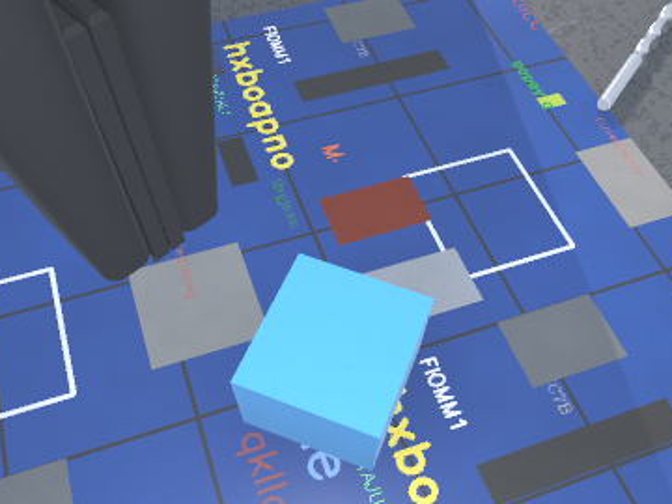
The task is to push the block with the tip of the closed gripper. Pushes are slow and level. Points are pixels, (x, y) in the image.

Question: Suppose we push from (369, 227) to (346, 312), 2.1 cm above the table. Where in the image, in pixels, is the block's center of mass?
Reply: (335, 362)

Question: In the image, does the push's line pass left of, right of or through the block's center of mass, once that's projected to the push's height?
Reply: Through it

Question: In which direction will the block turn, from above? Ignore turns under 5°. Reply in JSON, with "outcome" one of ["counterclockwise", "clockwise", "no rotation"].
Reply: {"outcome": "no rotation"}
